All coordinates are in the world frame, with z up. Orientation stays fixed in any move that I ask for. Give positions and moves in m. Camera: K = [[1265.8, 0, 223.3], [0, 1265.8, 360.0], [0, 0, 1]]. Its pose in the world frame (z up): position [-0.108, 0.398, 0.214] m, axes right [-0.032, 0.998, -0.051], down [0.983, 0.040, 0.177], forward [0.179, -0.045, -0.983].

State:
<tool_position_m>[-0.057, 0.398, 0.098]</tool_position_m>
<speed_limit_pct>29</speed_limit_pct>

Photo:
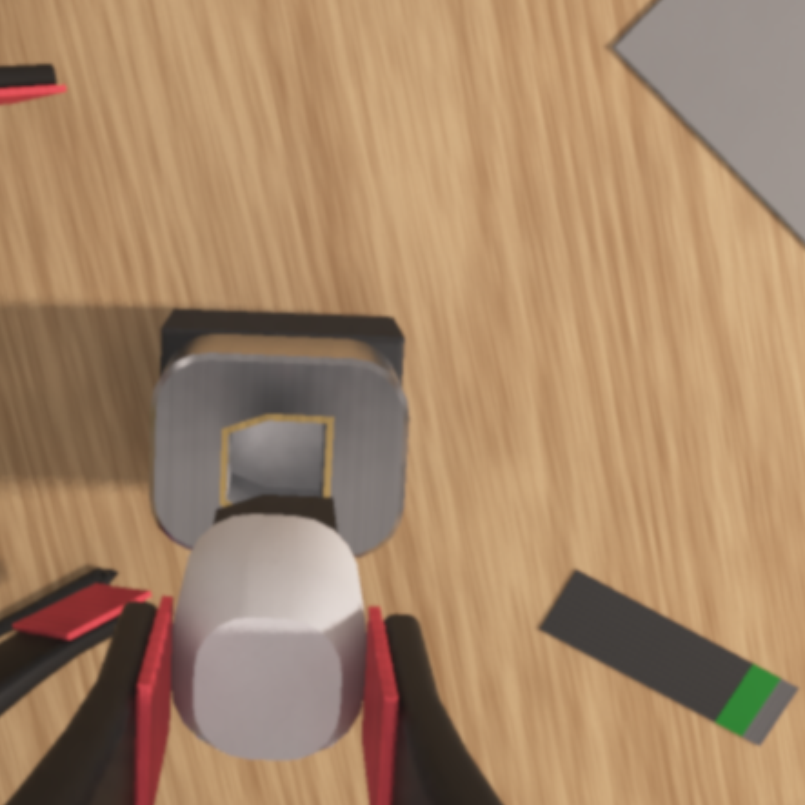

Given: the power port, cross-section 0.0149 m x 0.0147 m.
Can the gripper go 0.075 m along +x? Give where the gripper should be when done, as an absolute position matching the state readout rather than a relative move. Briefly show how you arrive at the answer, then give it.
Now at [-0.057, 0.398, 0.098]
Move by [0.075, 0.000, 0.000]
x: -0.057 + 0.075 = 0.018
y: 0.398 + 0.000 = 0.398
z: 0.098 + 0.000 = 0.098
Final answer: [0.018, 0.398, 0.098]
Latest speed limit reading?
29%
